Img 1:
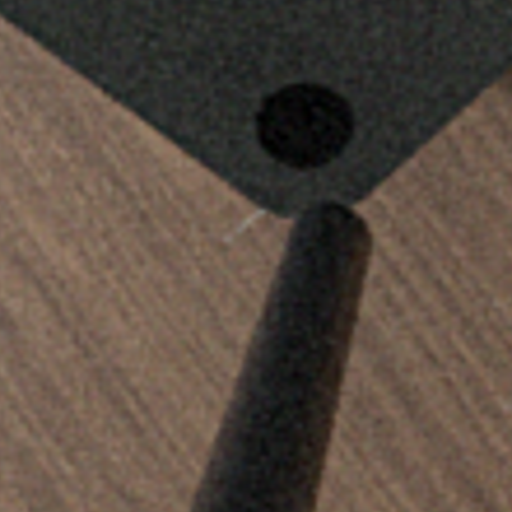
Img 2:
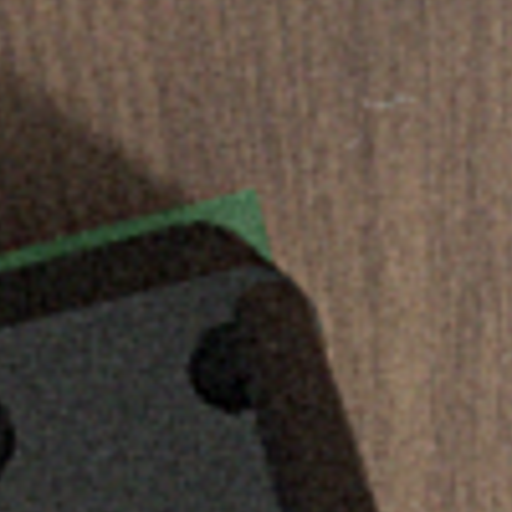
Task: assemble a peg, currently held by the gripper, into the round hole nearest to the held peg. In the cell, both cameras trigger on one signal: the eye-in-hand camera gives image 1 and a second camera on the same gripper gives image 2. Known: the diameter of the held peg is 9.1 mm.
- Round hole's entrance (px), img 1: (305, 126)
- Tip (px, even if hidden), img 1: (330, 240)
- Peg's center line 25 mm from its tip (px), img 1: (304, 330)
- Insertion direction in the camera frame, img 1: [0.00, -0.61, 0.79]
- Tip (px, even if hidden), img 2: (270, 313)
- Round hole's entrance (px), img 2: (234, 367)
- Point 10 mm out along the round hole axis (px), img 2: (247, 385)
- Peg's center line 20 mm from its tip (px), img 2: (296, 401)
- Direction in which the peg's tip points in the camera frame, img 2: [0.03, -0.56, 0.83]
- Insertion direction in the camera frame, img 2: [0.01, -0.30, 0.95]
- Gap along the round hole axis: 1.00 cm
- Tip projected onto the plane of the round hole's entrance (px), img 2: (255, 298)
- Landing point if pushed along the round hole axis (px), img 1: (326, 189)

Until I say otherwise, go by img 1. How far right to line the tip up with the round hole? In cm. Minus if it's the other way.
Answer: -0.19

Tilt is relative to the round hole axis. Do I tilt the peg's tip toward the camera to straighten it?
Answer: Yes.

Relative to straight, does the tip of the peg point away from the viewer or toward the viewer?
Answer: away

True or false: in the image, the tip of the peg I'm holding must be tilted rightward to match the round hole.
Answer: False

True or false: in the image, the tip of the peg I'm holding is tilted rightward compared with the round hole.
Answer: True

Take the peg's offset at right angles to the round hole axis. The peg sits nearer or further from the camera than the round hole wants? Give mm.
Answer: Further, 8.4 mm.

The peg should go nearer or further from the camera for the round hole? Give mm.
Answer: Nearer, 8.4 mm.
